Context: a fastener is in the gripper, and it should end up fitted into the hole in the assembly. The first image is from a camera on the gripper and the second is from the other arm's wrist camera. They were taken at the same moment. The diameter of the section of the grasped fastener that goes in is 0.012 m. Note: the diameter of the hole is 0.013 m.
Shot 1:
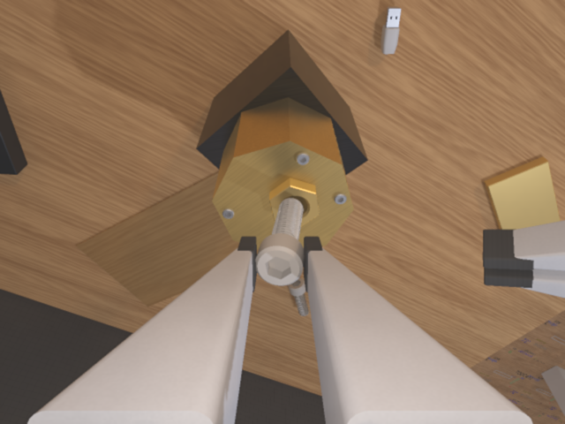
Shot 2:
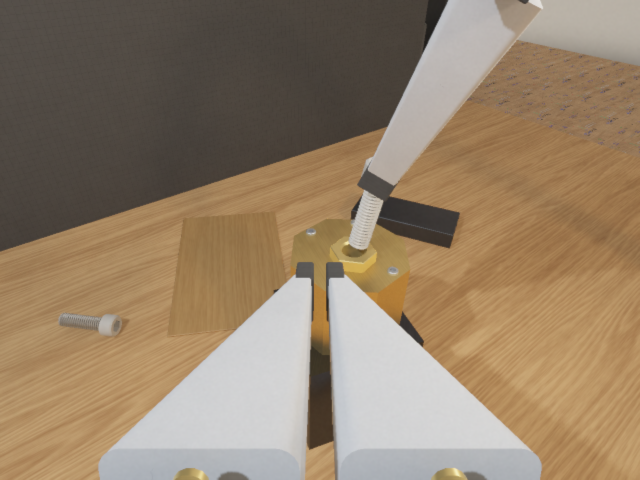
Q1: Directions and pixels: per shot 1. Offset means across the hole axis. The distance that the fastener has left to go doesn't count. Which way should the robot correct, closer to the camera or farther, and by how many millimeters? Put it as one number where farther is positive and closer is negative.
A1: +2.1 mm
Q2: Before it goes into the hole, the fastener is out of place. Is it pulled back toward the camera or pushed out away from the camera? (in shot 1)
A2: Pulled back
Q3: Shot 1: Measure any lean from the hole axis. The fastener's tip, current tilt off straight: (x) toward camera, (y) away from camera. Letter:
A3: y
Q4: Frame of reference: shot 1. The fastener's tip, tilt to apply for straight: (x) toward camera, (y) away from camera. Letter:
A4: x
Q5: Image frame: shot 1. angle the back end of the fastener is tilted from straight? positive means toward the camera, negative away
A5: +10°
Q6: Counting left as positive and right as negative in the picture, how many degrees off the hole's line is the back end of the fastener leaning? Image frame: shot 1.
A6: 7°
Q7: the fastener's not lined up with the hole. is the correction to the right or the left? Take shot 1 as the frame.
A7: to the right
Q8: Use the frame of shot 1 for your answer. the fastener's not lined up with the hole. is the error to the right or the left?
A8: to the left
